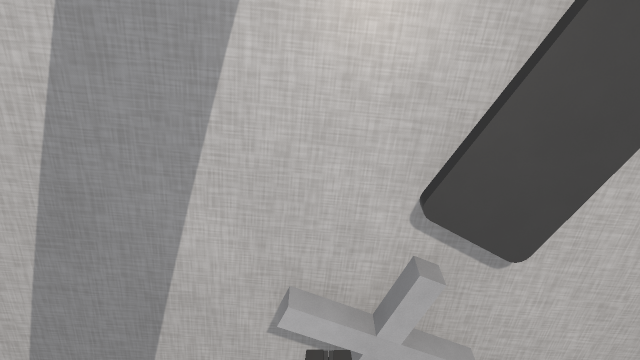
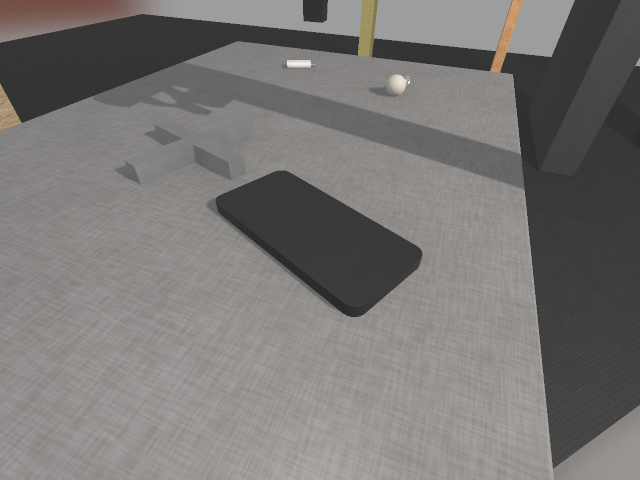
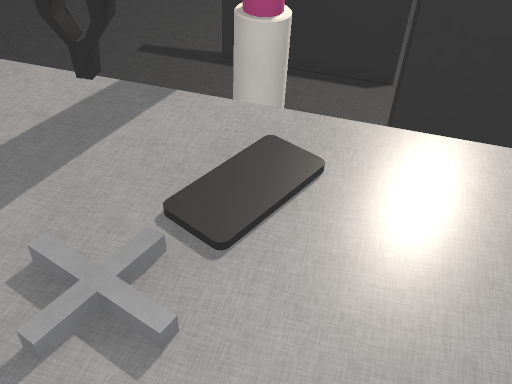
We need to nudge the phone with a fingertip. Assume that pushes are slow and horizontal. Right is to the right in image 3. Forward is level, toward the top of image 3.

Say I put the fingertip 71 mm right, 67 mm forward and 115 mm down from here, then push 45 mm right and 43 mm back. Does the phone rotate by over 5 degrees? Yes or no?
No
